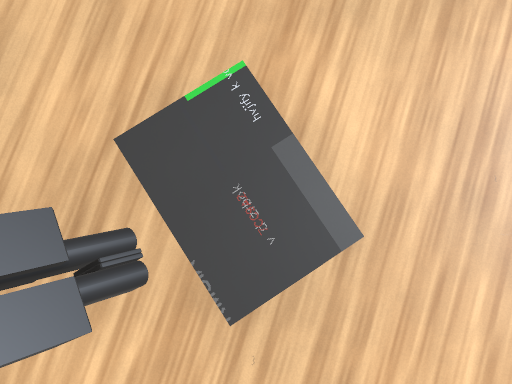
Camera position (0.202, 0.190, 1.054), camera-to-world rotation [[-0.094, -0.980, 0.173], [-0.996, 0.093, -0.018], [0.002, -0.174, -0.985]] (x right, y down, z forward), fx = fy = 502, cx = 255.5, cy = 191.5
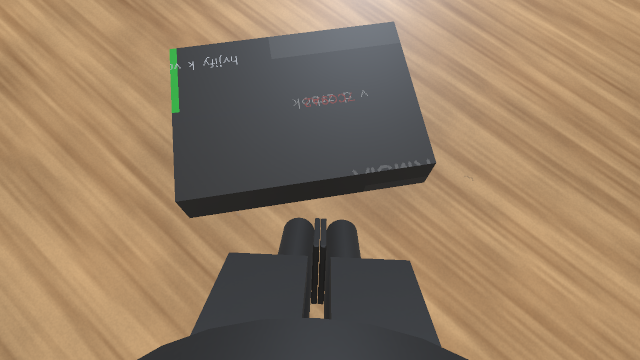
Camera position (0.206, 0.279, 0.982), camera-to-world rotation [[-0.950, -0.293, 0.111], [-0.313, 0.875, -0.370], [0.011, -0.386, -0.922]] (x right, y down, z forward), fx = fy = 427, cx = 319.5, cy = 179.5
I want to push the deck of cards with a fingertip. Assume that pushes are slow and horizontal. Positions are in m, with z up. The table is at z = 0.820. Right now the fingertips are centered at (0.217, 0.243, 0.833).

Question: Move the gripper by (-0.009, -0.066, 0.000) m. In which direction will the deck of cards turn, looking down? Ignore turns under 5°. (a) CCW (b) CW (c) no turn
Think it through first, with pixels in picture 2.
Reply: The push goes from (319, 244) to (391, 102).
In picture 2, it goes mostly up.
The center of mass is at (296, 115). Projected to the push's height, it's at (295, 110).
The push's line passes right of the center of mass.
Pushing up, right of the center of mass, turns it counterclockwise.
Answer: a
